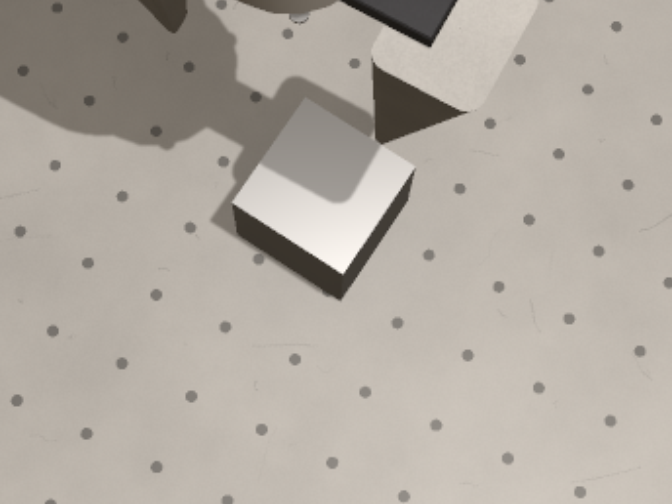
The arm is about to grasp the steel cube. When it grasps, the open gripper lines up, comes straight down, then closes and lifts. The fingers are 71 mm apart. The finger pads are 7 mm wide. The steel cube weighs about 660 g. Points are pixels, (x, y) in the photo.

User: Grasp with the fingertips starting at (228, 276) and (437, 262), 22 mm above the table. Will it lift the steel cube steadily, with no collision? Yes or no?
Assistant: No
